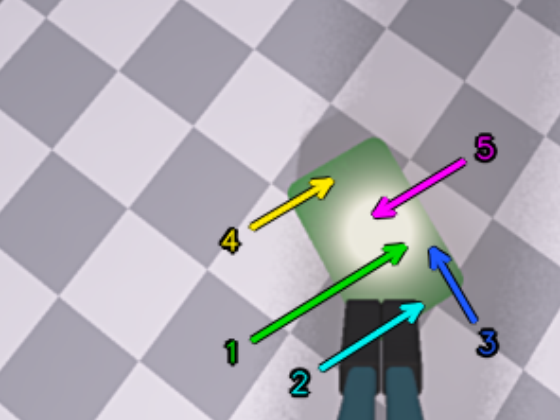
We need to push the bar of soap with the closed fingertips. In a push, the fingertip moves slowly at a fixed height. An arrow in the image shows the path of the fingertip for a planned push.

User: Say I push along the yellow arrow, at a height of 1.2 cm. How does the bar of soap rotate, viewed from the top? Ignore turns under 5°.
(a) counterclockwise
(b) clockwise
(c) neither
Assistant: b
